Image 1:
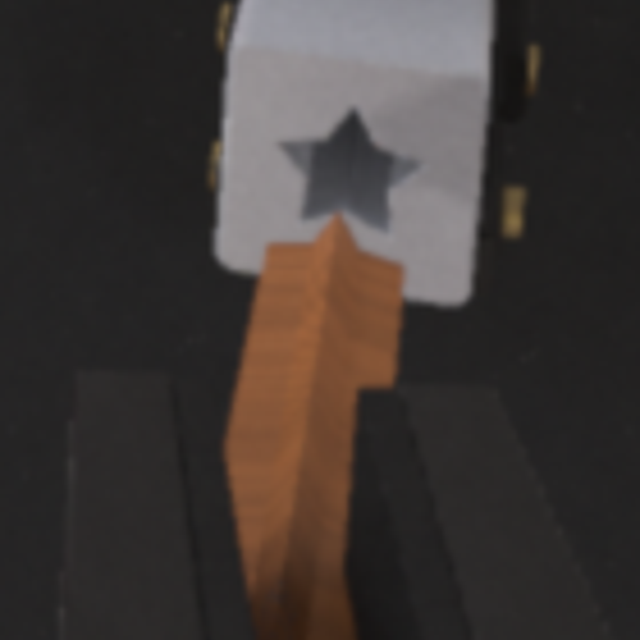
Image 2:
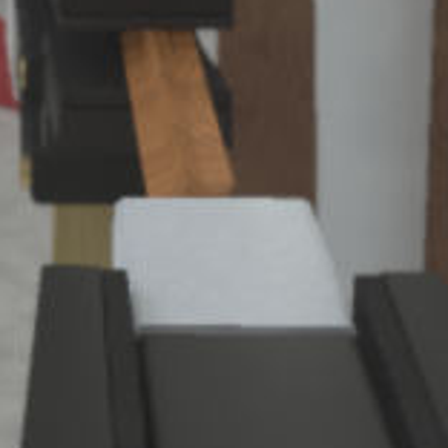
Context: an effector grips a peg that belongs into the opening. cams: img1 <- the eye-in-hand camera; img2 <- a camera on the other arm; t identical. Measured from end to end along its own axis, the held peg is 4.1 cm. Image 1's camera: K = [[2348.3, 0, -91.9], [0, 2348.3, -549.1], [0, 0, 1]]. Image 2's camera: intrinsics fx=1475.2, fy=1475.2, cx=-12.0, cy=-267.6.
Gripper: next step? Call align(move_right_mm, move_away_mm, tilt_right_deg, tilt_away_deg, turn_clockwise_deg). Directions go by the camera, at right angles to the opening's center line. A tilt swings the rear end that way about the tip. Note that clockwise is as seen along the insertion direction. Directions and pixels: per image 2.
align(-0.3, 0.0, 0, 0, 0)
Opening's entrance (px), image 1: (349, 175)
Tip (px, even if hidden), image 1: (334, 269)
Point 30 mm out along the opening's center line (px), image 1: (313, 435)
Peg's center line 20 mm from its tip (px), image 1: (306, 457)
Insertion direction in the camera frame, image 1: [0.25, -0.23, 0.94]
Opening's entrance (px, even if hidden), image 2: (209, 279)
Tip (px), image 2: (196, 211)
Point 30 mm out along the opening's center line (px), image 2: (174, 124)
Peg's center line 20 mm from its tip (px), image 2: (174, 114)
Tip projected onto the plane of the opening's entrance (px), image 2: (211, 279)
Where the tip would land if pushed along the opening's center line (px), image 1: (347, 178)
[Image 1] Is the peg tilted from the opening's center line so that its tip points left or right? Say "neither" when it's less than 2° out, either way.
neither
